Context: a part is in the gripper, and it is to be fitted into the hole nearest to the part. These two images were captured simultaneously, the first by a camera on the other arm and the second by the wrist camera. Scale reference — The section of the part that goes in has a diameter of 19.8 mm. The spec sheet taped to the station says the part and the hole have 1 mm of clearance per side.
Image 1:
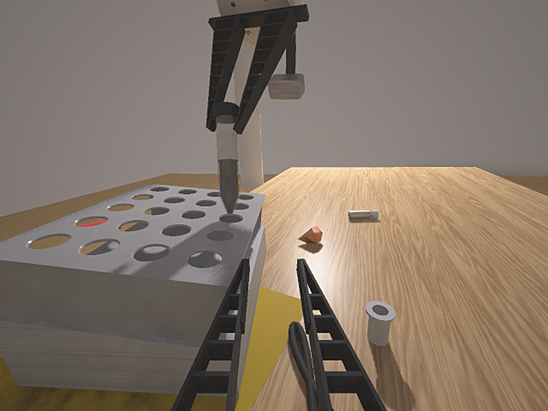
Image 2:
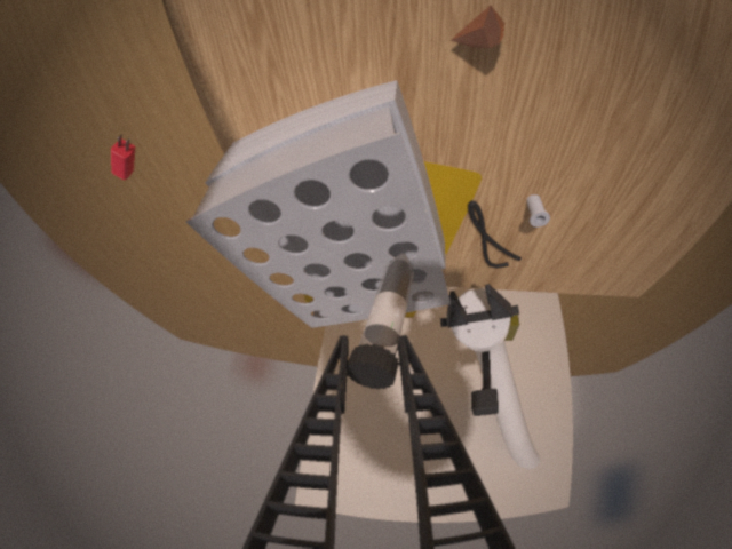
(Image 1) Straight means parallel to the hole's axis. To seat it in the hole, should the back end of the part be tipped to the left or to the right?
right

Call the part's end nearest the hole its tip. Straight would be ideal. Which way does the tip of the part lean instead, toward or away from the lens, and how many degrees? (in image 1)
Toward the lens, 21°

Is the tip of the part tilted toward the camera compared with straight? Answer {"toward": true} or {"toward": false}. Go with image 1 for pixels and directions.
{"toward": true}
